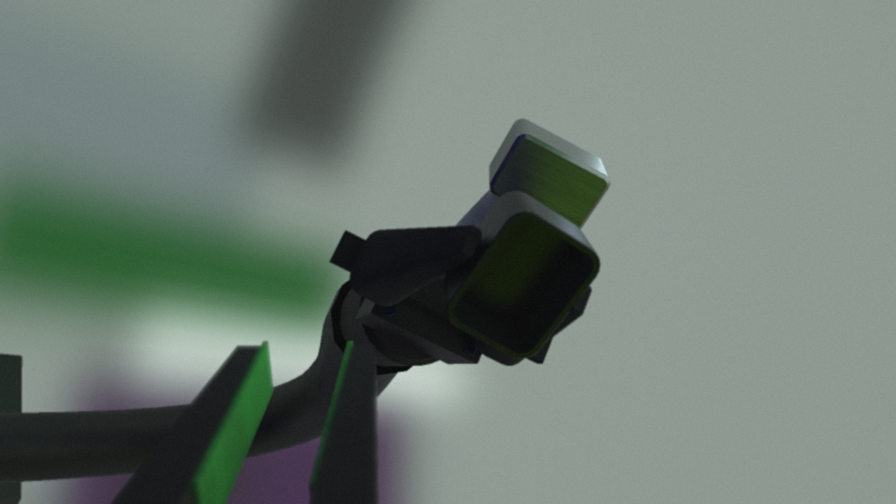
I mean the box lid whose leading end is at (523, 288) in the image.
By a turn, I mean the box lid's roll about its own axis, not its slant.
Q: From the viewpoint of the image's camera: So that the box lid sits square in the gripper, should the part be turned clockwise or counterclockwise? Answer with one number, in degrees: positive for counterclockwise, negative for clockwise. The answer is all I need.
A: +5
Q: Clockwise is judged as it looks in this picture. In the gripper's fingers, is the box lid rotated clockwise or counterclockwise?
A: Clockwise
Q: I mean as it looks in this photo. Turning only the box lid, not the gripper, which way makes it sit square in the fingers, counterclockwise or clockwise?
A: Counterclockwise
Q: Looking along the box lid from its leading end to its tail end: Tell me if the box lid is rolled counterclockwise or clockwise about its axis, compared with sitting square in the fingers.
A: Clockwise
